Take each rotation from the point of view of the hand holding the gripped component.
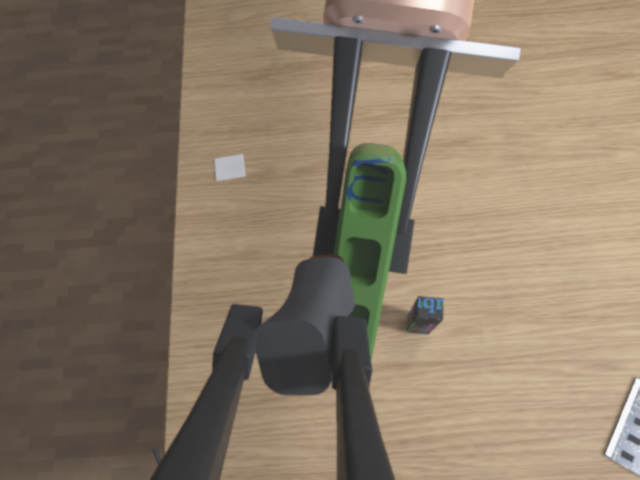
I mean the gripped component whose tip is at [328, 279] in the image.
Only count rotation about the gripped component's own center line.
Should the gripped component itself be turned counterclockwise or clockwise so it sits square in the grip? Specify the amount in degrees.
17° clockwise
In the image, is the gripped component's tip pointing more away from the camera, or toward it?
Away
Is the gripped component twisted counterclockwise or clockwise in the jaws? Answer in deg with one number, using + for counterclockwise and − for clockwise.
+17
